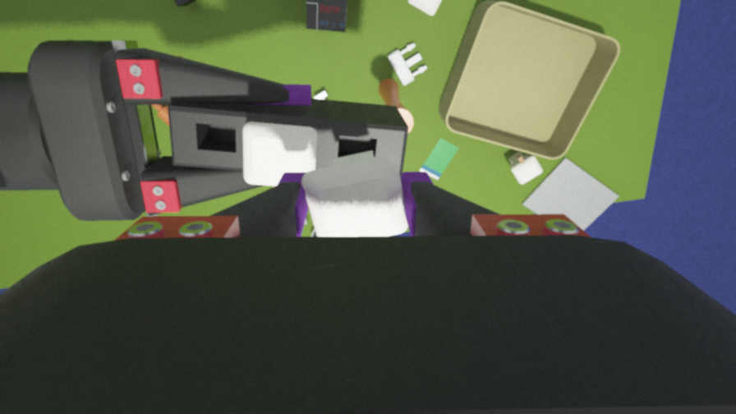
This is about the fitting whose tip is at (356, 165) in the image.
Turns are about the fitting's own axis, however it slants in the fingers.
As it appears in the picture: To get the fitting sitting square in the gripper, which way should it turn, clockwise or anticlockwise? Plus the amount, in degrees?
Clockwise, 12°
